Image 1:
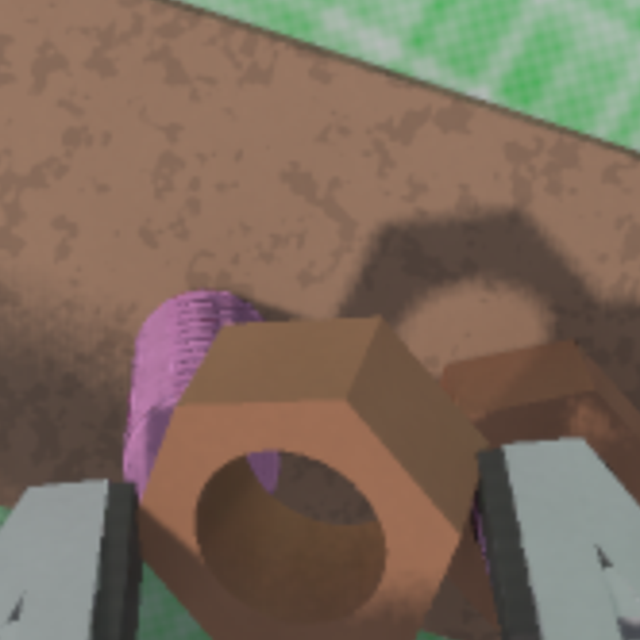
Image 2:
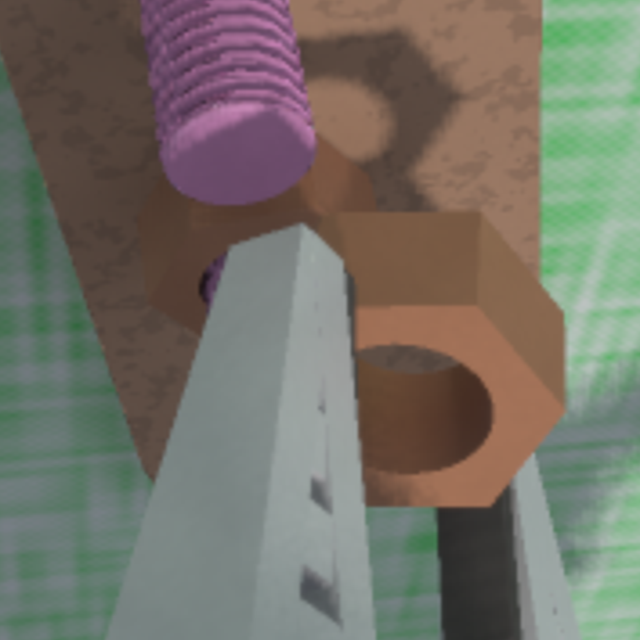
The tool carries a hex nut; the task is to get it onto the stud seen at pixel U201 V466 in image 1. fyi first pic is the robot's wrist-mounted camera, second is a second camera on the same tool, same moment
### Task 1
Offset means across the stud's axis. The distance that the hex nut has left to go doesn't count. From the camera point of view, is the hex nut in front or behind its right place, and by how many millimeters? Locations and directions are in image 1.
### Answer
In front, 6.1 mm
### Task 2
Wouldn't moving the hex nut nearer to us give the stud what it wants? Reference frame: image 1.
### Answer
No
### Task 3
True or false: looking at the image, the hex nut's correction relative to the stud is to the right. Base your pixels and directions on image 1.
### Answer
False
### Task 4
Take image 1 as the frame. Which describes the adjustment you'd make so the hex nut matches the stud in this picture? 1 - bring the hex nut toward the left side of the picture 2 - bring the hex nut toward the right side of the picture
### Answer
1
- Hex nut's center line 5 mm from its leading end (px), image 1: (306, 498)
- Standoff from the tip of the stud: 10.2 mm
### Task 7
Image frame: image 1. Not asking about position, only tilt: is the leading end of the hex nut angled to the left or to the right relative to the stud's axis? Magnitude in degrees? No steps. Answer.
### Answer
18° right
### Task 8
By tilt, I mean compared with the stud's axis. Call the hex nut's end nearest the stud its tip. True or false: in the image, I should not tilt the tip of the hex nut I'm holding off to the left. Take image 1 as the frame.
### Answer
False
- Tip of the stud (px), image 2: (240, 159)
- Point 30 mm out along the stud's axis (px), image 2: (316, 599)
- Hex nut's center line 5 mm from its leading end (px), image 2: (405, 368)
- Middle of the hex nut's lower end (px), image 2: (410, 311)
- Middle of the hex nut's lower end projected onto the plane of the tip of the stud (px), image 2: (380, 182)
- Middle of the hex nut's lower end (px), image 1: (330, 444)
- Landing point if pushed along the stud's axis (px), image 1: (321, 366)
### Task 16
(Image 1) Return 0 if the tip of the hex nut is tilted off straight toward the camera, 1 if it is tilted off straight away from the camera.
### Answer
0
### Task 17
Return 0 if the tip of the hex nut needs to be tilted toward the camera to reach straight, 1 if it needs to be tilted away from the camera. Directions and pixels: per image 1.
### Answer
1
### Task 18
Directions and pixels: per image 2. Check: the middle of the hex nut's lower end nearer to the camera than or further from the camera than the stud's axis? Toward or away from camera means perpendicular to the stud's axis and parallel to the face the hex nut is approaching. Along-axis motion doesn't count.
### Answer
Further
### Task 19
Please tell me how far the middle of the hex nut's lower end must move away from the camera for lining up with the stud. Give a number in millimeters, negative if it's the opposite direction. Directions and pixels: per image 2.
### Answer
-5.1
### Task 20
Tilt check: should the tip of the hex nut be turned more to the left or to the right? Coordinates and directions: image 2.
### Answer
left
